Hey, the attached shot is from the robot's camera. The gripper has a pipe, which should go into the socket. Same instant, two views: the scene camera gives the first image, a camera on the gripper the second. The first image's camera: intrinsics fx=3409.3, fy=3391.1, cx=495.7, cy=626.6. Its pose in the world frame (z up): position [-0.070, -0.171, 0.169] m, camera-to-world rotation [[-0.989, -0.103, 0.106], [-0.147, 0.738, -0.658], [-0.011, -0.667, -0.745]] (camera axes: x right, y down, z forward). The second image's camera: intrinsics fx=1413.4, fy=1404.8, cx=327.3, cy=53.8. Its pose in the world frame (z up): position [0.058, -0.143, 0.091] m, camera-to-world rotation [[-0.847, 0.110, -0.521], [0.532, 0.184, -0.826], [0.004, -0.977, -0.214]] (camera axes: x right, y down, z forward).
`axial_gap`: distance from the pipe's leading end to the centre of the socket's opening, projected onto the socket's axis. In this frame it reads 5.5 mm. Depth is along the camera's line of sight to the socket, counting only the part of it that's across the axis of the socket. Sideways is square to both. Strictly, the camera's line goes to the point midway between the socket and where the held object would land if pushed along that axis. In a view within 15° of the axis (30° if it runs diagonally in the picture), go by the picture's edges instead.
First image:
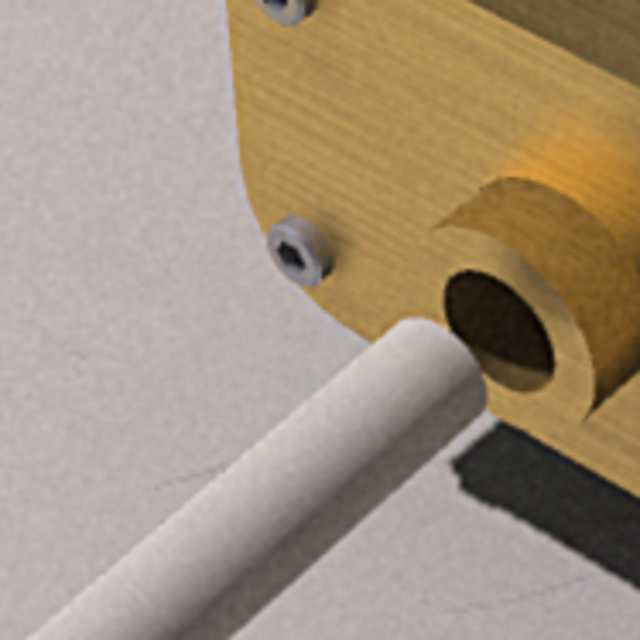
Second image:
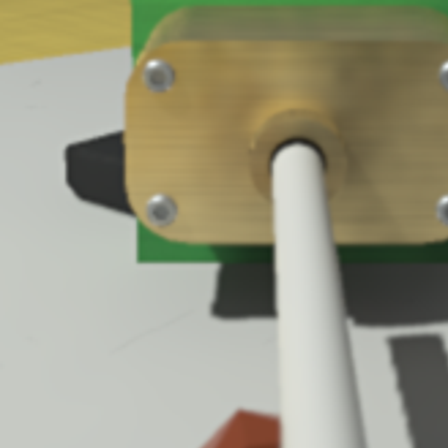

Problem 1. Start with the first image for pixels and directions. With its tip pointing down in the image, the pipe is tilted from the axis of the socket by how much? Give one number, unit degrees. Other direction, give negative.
-1
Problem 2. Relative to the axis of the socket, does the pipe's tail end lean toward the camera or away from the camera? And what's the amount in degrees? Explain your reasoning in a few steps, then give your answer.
Tip at (438, 369)
20 mm back along its center line: (215, 565)
If it were straight, that would be at (206, 562)
The difference has a component of 4.5 px toward the camera
At about 8.31 px/mm, that's 4.5 / 8.31 = 0.5 mm
Its tail end leans asin(0.5 / 20) = 1° that way, so its tip points away from the camera
Final answer: toward, 1 deg
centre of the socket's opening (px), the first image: (498, 332)
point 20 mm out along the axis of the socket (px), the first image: (273, 519)
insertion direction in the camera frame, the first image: [0.64, -0.58, 0.51]
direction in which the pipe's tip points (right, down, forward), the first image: [0.61, -0.59, 0.53]
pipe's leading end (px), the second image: (297, 169)
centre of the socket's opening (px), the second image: (297, 164)
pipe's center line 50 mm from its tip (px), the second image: (310, 296)
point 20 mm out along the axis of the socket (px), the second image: (297, 207)
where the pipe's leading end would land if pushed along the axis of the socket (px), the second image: (298, 158)
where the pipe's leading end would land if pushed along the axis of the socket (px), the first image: (498, 320)
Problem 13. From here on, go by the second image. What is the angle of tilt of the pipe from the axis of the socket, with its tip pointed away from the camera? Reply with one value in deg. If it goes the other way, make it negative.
+1
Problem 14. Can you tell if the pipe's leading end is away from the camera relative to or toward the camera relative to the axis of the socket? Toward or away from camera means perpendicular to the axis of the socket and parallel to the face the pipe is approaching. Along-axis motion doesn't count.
toward
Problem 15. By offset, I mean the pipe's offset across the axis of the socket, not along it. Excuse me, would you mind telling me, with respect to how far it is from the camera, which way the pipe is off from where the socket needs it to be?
Too near the camera
